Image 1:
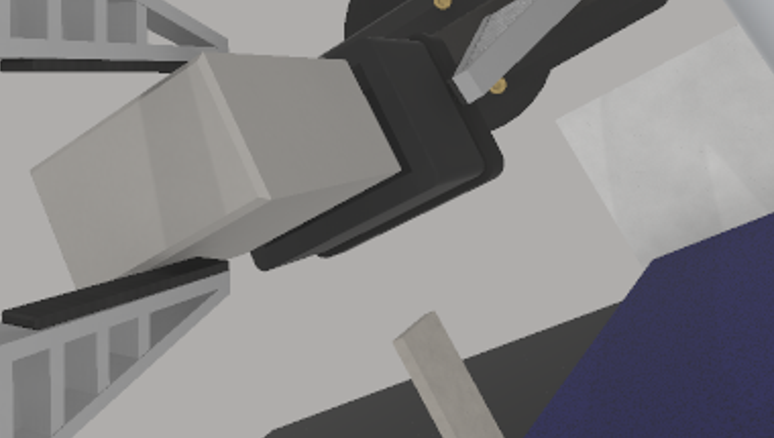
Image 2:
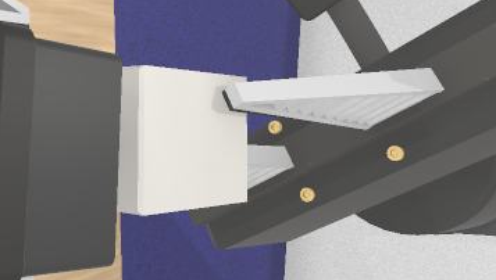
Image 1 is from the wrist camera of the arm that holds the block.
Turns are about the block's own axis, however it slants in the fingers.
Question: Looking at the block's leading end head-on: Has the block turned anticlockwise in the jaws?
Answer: no
